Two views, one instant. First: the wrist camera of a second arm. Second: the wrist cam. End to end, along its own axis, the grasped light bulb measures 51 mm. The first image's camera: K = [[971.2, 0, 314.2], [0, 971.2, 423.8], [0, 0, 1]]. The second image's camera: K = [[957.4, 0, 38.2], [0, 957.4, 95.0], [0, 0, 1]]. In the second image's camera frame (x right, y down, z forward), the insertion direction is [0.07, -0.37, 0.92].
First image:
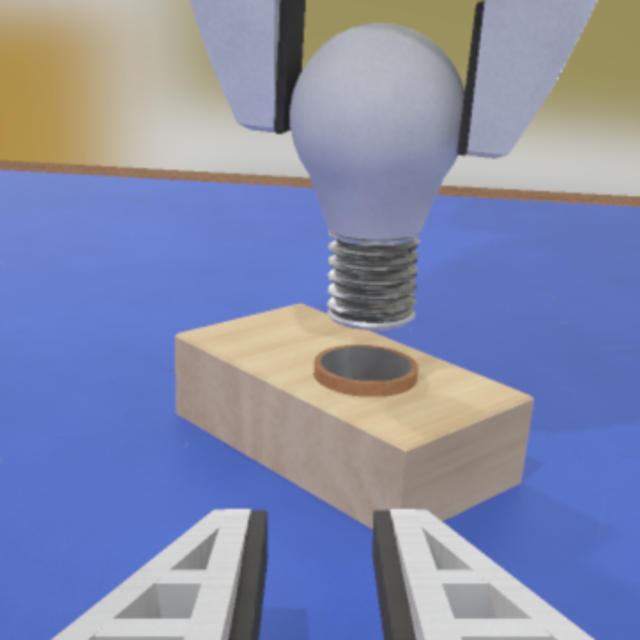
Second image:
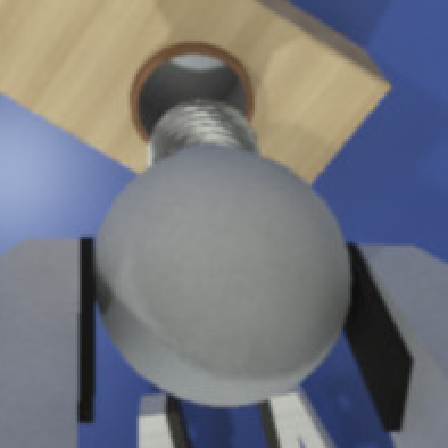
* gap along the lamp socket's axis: 10.6 mm
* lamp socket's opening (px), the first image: (366, 363)
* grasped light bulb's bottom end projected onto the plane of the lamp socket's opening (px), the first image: (367, 368)
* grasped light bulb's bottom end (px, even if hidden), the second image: (202, 147)
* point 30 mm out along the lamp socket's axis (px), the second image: (209, 190)
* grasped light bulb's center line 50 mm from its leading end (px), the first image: (381, 32)
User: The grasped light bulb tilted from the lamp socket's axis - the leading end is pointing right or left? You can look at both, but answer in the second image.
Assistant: right
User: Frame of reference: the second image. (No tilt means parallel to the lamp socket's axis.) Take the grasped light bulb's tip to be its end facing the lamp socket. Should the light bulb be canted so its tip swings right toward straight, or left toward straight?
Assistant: Left
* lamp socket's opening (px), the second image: (192, 105)
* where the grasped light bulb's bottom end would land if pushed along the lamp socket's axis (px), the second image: (196, 120)
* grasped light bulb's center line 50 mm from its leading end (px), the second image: (227, 343)
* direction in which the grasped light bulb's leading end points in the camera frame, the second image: [0.10, -0.38, 0.92]
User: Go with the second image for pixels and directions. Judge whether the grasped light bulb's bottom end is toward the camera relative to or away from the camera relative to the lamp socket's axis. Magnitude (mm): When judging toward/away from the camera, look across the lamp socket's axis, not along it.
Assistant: away, 2.7 mm
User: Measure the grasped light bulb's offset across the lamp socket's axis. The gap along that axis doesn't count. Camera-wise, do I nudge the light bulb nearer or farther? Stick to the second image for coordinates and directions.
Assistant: nearer
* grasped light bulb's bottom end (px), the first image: (371, 316)
